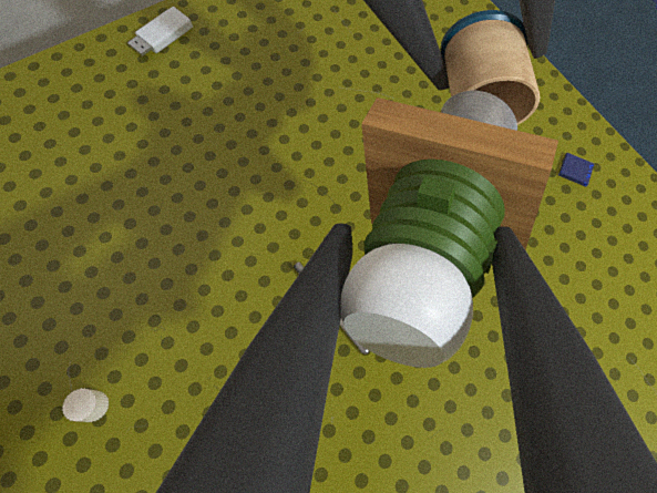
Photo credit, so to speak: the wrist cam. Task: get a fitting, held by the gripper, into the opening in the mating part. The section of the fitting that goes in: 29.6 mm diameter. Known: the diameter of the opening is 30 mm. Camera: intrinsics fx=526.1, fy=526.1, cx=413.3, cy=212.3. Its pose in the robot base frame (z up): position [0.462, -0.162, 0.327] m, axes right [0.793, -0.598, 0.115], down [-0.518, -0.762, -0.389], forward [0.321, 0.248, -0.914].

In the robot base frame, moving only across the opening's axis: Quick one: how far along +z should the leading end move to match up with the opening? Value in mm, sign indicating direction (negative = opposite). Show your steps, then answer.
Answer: Move right ≈ 7.6 mm, along [0.81, -0.47, 0.35]
Move farther from the camera ≈ 3.7 mm, along [0.25, -0.26, -0.93]
z: 7.6 × 0.35 + 3.7 × -0.93 = -0.8 mm
Final answer: -0.8
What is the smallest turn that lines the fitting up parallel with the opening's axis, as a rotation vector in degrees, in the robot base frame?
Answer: [7, -1, 25]
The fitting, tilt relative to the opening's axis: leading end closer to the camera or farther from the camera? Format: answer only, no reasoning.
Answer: farther
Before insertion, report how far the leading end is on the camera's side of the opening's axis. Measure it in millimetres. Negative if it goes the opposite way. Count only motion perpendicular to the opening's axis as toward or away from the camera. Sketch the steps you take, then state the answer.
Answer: Leading end at (479, 120), opening at (496, 107)
Gap along the axis ≈ 7.2 mm
Pushed straight in, it lands at (476, 106)
Its miss has a component of 6.0 px closer to the camera
Scale that way ≈ 1.61 px/mm
Offset = 6.0 / 1.61 = 3.7 mm
Final answer: 3.7
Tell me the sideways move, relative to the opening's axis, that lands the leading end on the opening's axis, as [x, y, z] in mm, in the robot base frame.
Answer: [7.1, -4.5, -0.8]
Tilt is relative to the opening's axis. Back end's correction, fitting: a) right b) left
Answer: a
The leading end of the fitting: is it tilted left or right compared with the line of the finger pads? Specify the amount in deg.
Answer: 18° right
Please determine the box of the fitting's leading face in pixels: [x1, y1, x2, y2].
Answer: [443, 90, 516, 148]
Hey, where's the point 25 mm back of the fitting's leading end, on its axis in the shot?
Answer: (461, 167)
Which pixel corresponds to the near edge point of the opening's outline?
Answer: (492, 82)
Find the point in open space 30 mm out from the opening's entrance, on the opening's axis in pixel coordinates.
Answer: (511, 172)
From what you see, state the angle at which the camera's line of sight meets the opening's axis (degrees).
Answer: 53
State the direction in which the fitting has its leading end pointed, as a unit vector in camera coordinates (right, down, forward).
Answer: [0.33, -0.75, 0.57]
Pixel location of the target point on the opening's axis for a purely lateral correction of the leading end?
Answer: (500, 122)
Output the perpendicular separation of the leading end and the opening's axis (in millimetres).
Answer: 8.4
